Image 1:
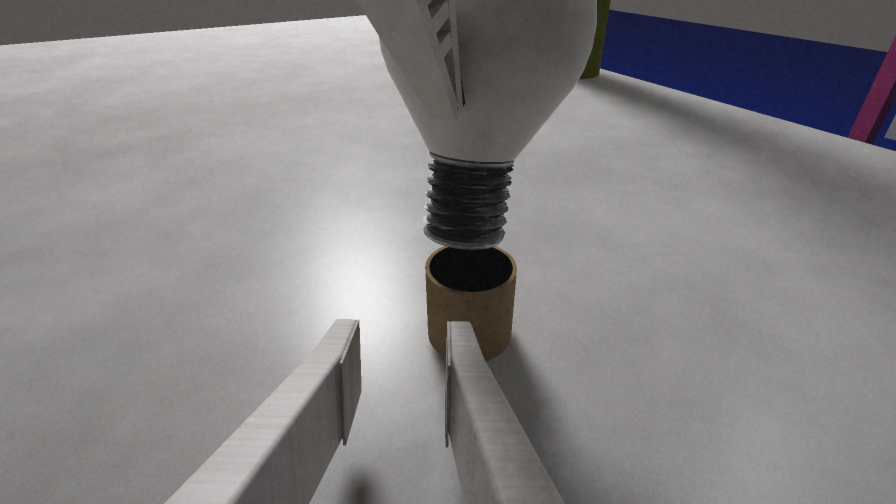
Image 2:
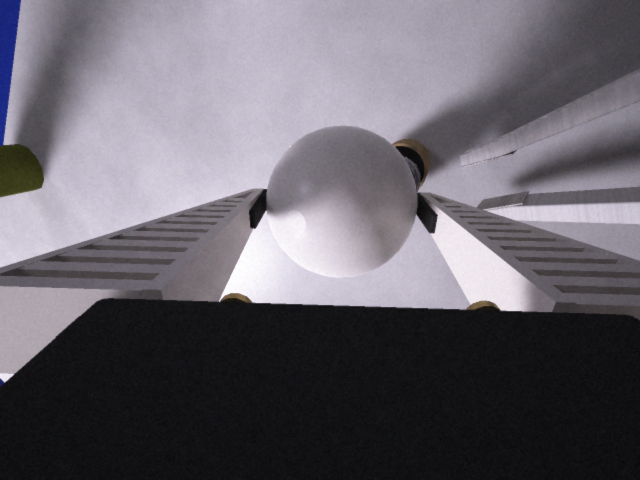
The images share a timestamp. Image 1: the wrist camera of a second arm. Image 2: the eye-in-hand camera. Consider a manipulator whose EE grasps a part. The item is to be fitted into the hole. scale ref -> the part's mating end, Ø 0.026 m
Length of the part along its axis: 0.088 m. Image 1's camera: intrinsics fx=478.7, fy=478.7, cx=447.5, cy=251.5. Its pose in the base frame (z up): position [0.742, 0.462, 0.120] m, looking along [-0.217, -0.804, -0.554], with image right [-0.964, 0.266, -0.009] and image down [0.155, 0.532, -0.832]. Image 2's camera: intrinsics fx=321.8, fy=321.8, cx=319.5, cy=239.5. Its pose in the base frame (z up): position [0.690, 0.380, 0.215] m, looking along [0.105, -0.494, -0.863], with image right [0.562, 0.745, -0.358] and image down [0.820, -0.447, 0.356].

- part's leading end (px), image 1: (463, 235)
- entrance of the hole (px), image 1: (470, 265)
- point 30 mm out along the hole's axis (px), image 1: (472, 182)
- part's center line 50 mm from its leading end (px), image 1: (481, 64)
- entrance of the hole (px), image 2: (399, 171)
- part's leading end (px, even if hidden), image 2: (397, 179)
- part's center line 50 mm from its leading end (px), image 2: (352, 198)
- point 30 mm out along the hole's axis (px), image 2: (390, 181)
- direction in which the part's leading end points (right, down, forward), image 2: [0.56, -0.30, 0.77]
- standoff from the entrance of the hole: 12 mm
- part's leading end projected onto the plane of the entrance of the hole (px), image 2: (400, 175)
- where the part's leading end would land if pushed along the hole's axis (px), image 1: (462, 266)
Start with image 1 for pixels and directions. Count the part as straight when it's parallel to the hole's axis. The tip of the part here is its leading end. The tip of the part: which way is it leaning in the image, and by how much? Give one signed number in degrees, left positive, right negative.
5°
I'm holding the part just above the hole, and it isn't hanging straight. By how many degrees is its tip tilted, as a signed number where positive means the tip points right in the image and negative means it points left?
-5°
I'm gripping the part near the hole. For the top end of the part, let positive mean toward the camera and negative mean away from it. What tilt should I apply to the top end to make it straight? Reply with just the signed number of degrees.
12
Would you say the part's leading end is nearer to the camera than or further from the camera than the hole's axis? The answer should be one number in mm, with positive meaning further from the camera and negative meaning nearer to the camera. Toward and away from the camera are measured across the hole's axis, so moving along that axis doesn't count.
0
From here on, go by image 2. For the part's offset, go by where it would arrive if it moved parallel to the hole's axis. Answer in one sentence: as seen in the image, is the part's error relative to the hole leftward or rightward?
Its error is rightward.
